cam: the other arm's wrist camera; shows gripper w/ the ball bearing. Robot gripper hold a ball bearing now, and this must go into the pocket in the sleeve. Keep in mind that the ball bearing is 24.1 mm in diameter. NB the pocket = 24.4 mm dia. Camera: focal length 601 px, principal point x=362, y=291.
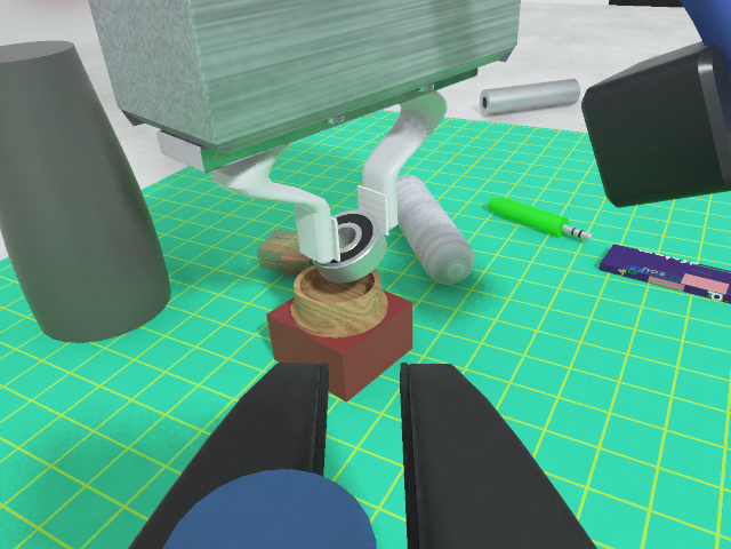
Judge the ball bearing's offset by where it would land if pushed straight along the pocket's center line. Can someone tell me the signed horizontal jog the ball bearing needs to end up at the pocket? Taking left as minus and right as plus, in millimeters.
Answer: -5 mm
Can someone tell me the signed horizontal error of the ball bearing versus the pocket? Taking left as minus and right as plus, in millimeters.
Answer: +5 mm
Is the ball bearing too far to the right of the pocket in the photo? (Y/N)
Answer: Y
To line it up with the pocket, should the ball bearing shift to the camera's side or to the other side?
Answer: the camera's side
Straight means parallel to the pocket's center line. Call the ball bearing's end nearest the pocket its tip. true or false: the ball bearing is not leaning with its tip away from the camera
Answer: false
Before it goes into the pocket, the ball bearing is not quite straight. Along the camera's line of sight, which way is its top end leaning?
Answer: Toward the camera
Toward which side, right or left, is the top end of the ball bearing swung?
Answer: left
